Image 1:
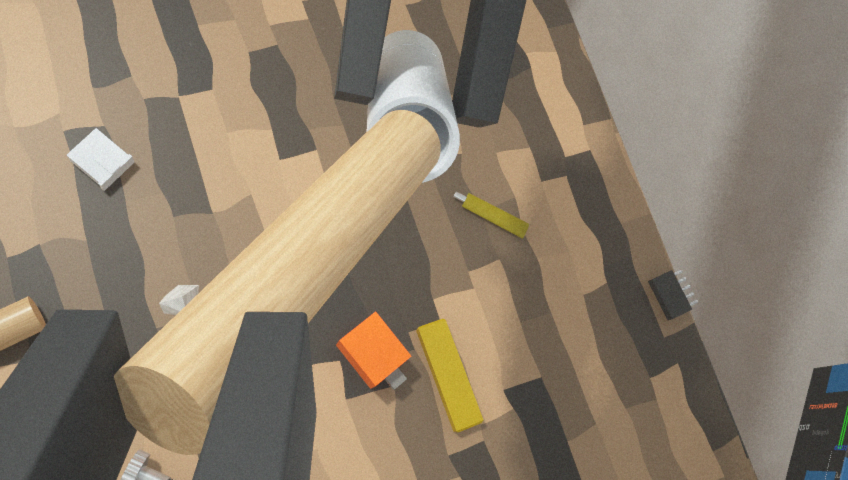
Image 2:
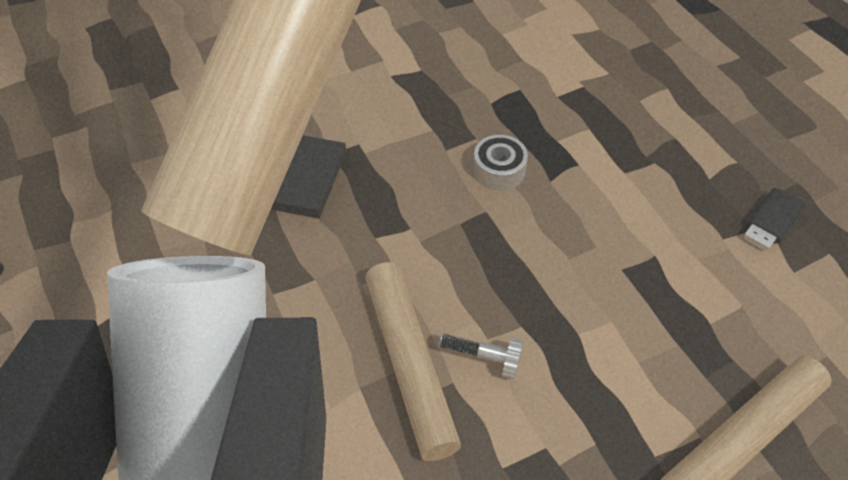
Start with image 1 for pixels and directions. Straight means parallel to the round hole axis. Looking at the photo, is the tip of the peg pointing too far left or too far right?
It's pointing too far right.
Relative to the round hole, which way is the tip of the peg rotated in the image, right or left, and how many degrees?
Right, 25 degrees
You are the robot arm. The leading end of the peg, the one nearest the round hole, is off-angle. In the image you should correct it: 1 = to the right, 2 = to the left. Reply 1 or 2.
2
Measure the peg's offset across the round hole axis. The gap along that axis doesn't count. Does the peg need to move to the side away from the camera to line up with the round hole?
Yes
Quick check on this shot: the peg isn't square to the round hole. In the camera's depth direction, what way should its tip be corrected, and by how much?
Away from the camera, 2°
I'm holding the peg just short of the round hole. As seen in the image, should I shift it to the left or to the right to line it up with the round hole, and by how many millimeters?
To the right, 1.6 mm
